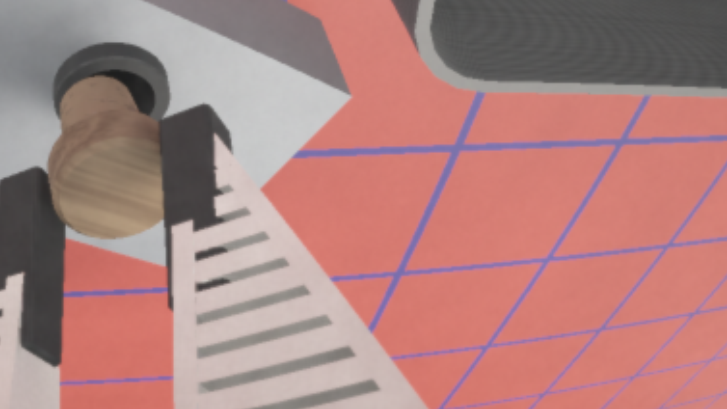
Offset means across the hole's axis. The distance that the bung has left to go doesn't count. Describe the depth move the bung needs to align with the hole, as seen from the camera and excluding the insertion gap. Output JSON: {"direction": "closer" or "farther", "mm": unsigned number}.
{"direction": "farther", "mm": 1.7}
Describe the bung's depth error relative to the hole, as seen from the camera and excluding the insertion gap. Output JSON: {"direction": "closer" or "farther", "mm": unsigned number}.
{"direction": "closer", "mm": 1.7}
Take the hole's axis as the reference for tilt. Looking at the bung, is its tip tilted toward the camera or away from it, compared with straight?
away
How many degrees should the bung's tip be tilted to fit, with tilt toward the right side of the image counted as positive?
6°
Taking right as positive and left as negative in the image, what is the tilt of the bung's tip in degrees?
-6°
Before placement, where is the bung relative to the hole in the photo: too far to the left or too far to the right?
It's too far to the left.
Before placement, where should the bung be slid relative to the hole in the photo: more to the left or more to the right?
It should be slid more to the right.
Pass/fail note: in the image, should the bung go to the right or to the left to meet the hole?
To the right
